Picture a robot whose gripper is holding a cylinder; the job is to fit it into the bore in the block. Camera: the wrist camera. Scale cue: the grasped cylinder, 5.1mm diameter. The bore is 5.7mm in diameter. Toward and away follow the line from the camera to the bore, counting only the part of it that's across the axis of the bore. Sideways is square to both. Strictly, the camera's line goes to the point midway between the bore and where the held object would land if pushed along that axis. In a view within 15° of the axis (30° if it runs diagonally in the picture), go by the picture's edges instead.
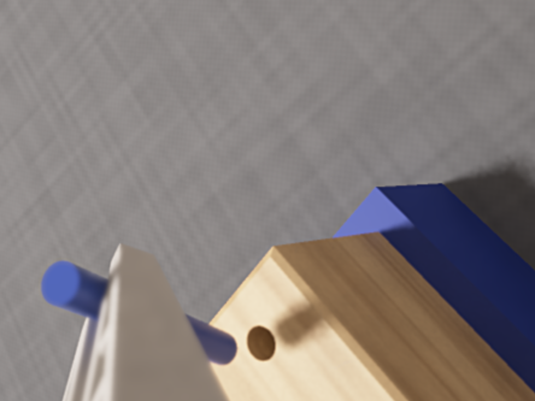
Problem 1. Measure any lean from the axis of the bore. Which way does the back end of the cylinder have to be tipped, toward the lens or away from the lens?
Away from the lens
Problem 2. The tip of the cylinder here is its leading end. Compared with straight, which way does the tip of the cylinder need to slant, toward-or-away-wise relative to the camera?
Toward the camera
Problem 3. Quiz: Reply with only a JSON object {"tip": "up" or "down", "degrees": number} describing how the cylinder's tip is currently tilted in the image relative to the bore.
{"tip": "down", "degrees": 14}
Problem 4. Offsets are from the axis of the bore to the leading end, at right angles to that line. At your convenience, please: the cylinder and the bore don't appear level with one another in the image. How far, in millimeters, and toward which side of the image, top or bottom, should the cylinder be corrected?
Toward the bottom, 0.8 mm
